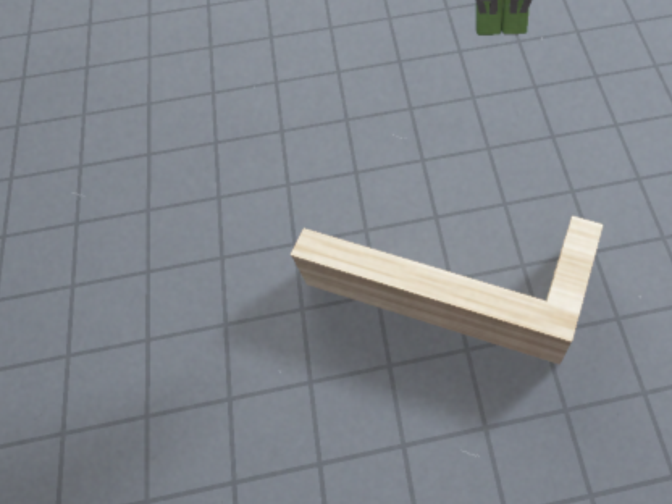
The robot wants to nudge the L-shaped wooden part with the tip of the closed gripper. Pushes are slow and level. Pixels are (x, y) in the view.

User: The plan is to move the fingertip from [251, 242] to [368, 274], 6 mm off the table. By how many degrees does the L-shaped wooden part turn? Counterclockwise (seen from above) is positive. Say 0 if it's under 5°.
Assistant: 0
